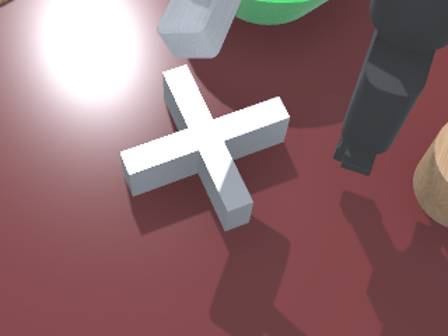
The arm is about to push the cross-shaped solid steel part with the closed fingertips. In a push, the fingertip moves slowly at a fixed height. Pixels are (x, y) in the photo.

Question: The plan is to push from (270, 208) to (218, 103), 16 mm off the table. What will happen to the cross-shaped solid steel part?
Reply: It slides, and turns counterclockwise by about 40° (seen from above).
